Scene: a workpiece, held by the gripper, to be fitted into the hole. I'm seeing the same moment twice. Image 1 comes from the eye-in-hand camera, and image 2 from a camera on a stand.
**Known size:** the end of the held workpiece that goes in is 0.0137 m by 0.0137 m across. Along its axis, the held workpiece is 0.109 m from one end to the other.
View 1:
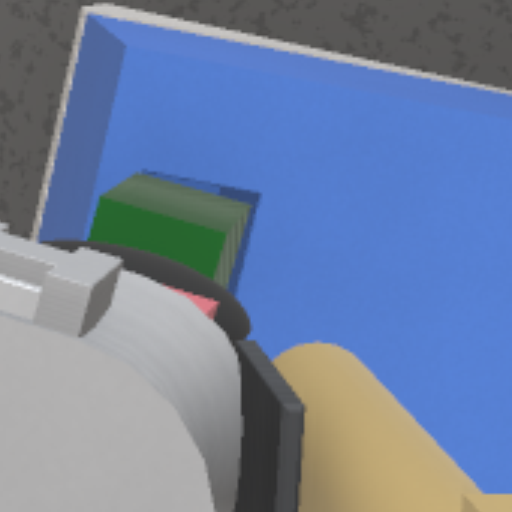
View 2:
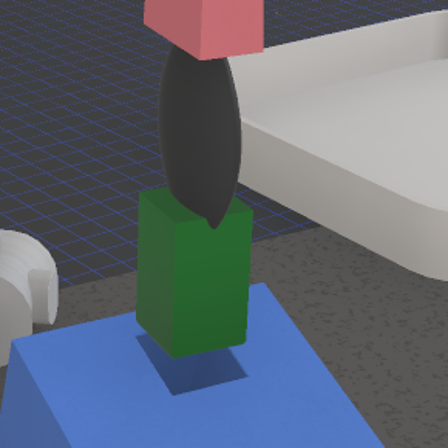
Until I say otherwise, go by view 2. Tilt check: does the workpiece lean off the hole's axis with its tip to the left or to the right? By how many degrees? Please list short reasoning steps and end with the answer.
Tip at [190, 334]
50 mm back along its center line: [201, 49]
If it were straight, that would be at [250, 95]
The difference has a component of 60.5 px to the left
At about 6.61 px/mm, that's 60.5 / 6.61 = 9.2 mm
Its back end leans asin(9.2 / 50) = 11° that way, so its tip points to the right
Answer: Right, 11 degrees
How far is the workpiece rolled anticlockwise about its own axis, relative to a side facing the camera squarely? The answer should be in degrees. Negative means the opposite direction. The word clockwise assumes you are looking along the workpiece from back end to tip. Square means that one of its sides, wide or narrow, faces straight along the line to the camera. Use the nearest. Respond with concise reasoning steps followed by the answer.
Across its tip, its midline runs from [155, 341] to [224, 327]
Square to the camera, that would run from [151, 332] to [229, 335]
So it's rolled about 28° anticlockwise
Answer: 28
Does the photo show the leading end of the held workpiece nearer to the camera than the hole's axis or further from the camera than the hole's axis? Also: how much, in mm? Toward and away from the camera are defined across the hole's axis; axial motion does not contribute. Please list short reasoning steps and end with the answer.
View 2: tip at [190, 334], hole at [191, 355]
View 1: tip at [178, 243], hole at [188, 240]
Let g be the gap along the axis, d the offset away from view 2's camera, and s the offset to the right in view 2
s ≈ -1.0 mm
In view 2 it looks 3.4 mm out along the axis: 0.72 g + 0.7 d = 3.4
In view 1 it looks -0.4 mm out along the axis: 0.27 g - 0.96 d - 0.05 s = -0.4
Solving: g = 3.4 mm, d = 1.4 mm
Answer: Further, 1.4 mm
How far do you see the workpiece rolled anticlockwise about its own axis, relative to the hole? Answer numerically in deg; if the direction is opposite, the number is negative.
-3
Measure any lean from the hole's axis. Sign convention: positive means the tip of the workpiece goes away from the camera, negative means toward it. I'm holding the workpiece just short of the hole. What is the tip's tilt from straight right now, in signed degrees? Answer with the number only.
-15
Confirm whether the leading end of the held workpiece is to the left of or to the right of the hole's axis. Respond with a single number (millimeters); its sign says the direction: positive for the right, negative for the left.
-1.0
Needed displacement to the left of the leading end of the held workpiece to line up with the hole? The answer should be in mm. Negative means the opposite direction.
-1.0
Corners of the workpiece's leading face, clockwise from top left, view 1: [140, 175], [248, 206], [217, 311], [110, 279]
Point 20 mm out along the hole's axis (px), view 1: [219, 280]
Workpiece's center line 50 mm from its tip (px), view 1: [100, 321]
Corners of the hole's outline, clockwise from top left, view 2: [135, 335], [208, 318], [247, 376], [172, 395]
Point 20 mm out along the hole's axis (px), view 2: [213, 268]
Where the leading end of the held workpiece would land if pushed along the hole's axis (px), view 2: [186, 348]
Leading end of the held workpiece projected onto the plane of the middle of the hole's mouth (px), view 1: [173, 237]
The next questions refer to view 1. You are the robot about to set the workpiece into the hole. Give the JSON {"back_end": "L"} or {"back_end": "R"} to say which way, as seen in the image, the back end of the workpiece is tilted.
{"back_end": "L"}
